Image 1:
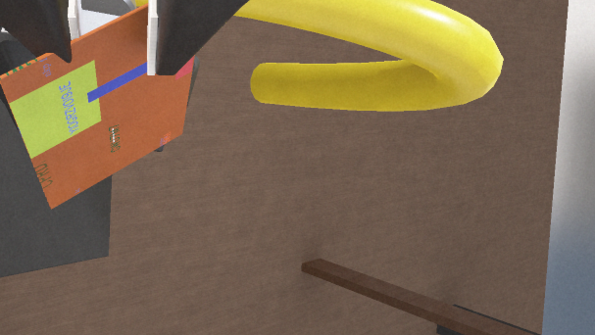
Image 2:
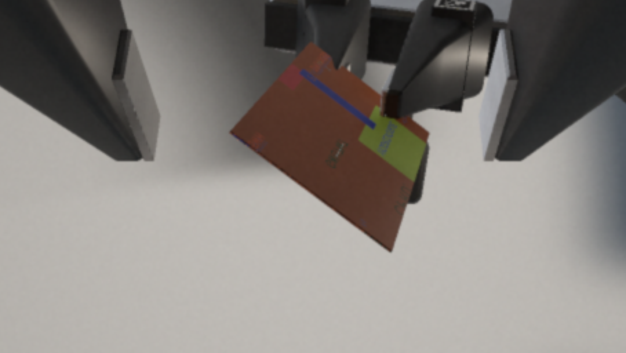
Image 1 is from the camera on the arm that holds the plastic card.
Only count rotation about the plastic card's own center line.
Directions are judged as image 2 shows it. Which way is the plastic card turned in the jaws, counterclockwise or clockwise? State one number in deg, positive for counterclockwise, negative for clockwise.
-32
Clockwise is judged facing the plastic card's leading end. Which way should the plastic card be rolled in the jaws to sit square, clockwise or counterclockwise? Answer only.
counterclockwise
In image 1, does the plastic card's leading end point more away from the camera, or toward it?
away
